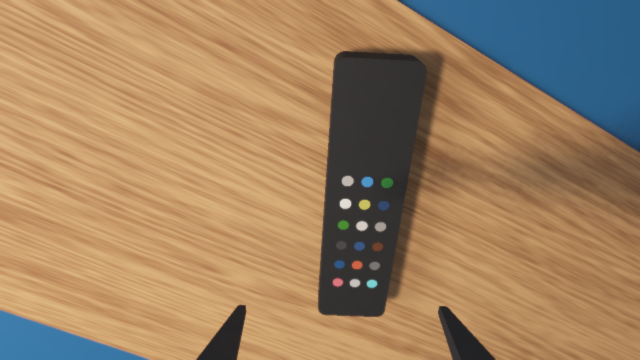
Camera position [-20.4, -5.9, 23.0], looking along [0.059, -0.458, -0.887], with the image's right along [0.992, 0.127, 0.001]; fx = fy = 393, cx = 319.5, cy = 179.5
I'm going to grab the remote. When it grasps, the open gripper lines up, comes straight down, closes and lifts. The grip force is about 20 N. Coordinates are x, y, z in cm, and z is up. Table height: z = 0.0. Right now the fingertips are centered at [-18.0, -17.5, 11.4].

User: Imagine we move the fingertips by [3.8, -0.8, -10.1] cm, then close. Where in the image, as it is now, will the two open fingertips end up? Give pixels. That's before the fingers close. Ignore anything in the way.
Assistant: [331, 205] and [450, 205]

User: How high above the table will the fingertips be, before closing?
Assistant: 1.3 cm

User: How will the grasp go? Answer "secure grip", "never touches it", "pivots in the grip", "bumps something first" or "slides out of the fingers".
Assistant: bumps something first

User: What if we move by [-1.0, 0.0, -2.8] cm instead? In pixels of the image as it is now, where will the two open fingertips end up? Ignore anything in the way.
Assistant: [234, 259] and [400, 260]
